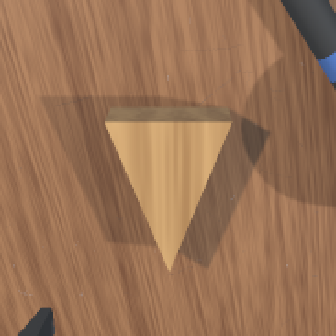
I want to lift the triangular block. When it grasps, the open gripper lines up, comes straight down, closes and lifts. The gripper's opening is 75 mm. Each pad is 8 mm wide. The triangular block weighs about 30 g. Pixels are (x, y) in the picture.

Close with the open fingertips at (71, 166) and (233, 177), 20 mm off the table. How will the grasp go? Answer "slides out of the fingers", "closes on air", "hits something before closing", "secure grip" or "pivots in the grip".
secure grip
